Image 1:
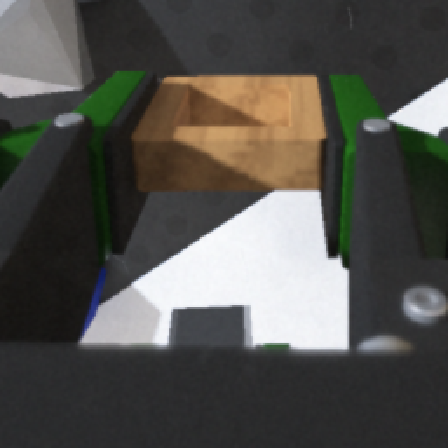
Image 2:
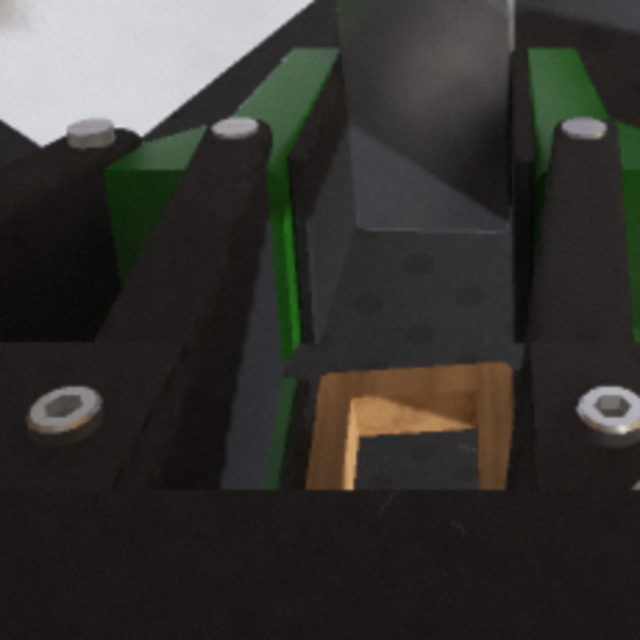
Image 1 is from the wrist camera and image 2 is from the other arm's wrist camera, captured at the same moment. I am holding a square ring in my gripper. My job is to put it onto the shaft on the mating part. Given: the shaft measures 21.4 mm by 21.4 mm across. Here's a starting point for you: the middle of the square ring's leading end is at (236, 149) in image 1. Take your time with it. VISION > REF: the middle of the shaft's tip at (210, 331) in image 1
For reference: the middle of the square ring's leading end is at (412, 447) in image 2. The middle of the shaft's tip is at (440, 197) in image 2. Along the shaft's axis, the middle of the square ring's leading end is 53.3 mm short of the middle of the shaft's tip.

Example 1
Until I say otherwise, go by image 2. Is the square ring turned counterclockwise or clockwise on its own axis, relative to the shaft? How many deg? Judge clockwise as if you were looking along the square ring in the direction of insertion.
clockwise, 5.1 degrees

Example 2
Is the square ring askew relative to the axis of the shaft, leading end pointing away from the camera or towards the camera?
towards

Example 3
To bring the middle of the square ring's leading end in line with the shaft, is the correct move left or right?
right

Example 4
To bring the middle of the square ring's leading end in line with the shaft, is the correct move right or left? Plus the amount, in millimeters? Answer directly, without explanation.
right, 7 mm

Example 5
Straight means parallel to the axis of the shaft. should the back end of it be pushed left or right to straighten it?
left

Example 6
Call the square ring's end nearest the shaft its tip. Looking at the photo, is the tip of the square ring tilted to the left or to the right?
To the left.
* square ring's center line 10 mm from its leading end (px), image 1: (235, 107)
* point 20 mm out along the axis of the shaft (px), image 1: (208, 269)
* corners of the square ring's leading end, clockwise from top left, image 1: (168, 117), (315, 116), (325, 191), (134, 192)
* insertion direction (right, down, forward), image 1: [-0.02, 0.91, 0.41]
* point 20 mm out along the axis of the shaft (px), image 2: (445, 299)
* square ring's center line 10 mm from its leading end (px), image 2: (416, 483)
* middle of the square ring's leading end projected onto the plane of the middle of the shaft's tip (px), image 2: (395, 197)
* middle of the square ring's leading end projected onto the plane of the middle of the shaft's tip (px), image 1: (237, 331)
